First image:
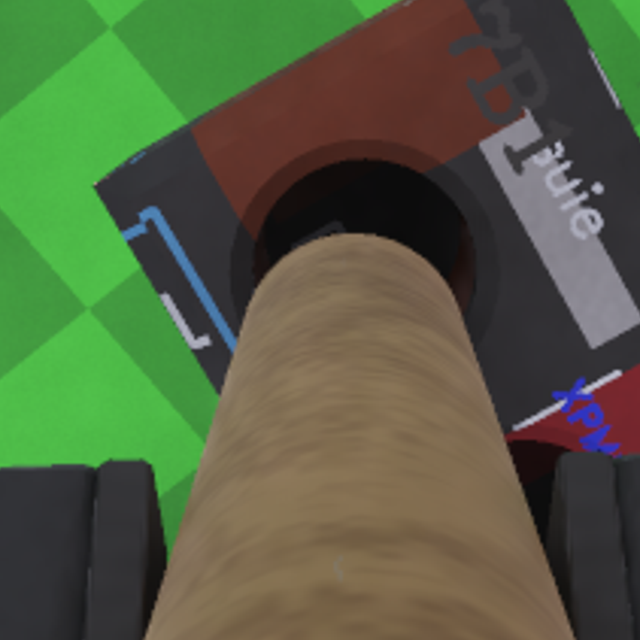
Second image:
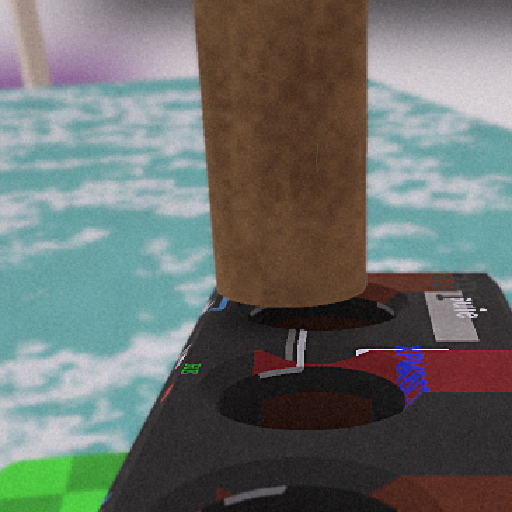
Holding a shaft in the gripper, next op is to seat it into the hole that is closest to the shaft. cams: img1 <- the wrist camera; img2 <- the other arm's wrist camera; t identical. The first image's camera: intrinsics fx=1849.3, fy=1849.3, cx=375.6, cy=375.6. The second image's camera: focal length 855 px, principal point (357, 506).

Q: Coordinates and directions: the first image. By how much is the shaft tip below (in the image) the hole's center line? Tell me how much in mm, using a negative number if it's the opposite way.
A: 4.4
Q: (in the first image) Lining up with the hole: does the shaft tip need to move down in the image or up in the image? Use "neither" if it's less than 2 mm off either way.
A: Up
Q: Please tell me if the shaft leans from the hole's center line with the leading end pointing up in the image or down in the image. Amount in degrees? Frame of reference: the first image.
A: 0°
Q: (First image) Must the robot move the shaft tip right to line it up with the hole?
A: Yes
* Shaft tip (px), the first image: (353, 344)
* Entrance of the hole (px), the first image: (365, 274)
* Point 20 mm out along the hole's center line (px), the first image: (368, 326)
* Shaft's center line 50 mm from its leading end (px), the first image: (357, 567)
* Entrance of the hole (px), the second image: (321, 302)
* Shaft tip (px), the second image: (291, 285)
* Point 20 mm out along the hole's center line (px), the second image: (317, 95)
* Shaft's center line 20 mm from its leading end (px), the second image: (283, 64)
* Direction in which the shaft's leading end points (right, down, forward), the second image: [0.00, 0.87, 0.50]
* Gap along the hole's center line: 2.8 mm
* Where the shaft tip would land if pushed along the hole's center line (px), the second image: (292, 311)
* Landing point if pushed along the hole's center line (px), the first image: (353, 336)
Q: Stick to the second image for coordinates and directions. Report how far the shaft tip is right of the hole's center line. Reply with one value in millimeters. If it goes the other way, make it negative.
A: -3.1
